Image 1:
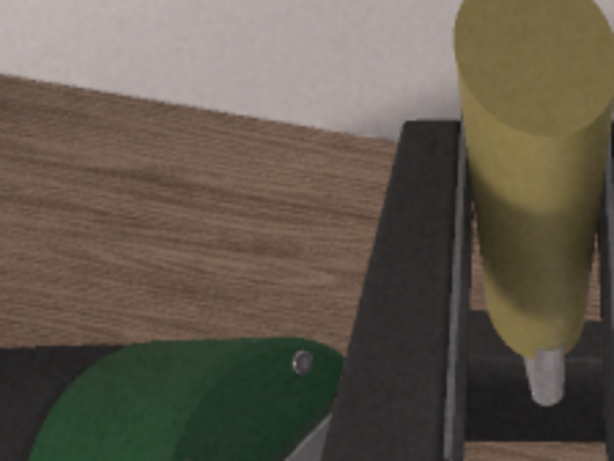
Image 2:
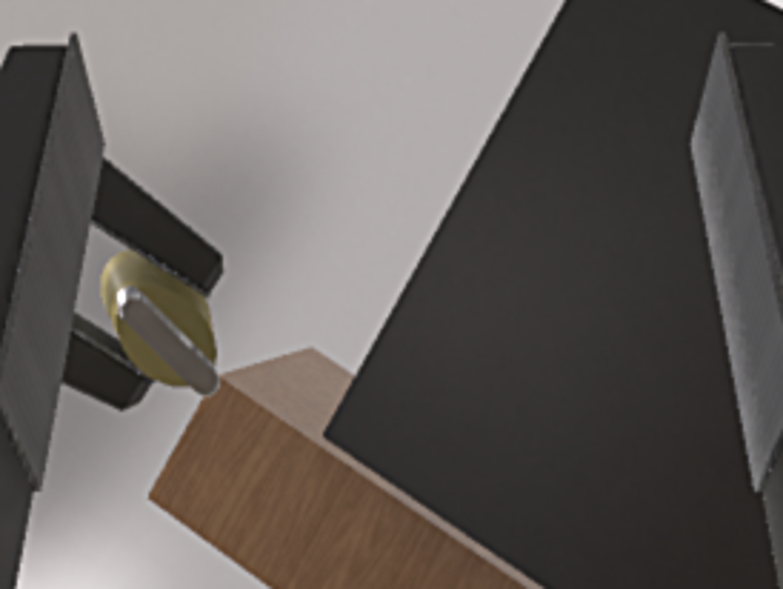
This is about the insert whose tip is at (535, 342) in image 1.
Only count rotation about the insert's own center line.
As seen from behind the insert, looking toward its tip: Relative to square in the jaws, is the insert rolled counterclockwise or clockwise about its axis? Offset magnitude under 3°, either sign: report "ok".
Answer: counterclockwise
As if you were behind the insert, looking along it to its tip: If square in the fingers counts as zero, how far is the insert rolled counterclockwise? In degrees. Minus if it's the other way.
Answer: +12
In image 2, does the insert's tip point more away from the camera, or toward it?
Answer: toward
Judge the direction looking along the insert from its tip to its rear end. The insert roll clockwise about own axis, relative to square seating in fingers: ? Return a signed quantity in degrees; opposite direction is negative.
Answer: +12
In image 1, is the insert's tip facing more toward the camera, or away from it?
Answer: away
